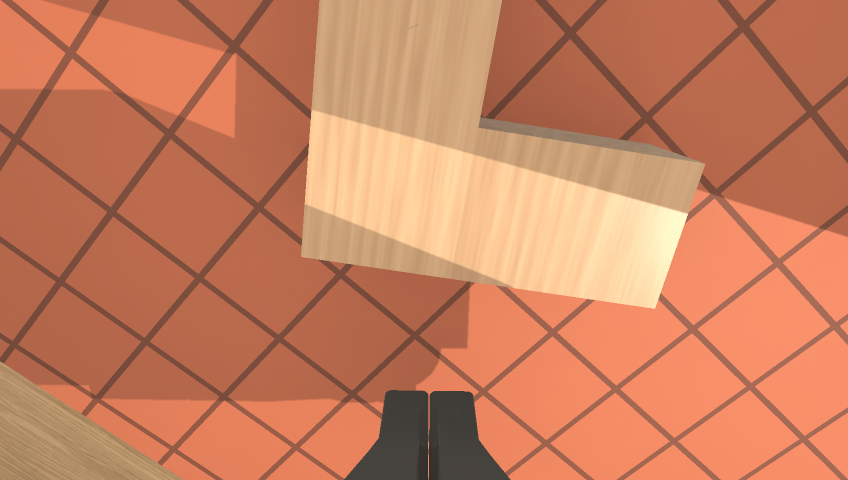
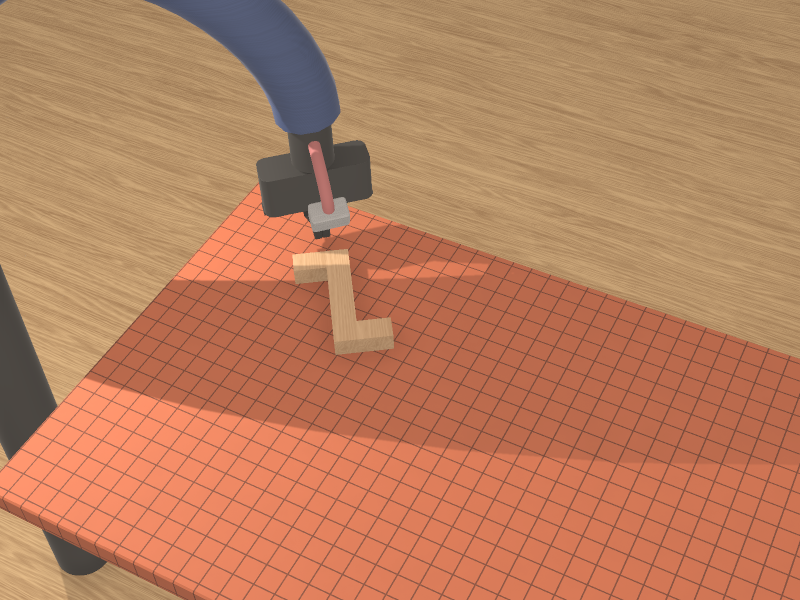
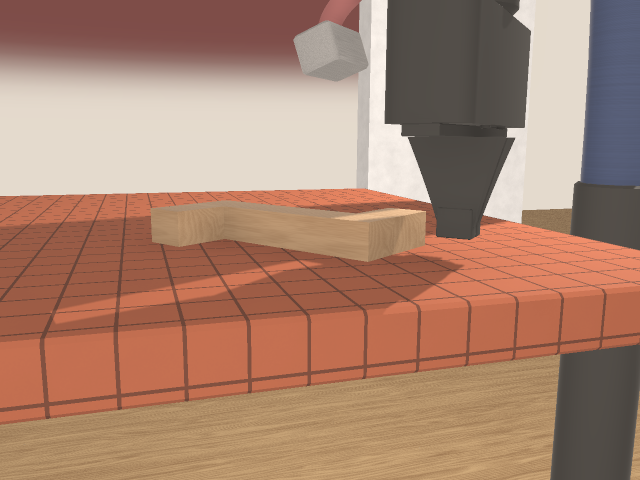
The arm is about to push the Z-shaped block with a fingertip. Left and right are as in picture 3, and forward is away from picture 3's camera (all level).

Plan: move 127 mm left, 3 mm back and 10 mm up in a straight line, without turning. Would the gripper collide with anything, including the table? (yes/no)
yes
